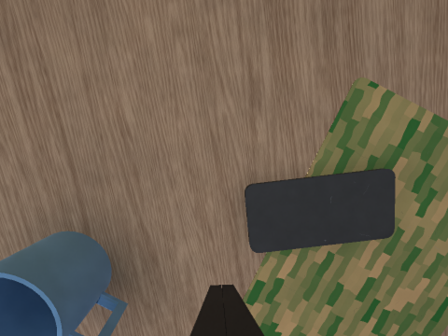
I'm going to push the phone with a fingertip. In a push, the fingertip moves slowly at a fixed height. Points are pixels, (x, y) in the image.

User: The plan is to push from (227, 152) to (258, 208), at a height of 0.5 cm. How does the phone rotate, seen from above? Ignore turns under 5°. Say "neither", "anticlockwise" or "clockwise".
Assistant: anticlockwise
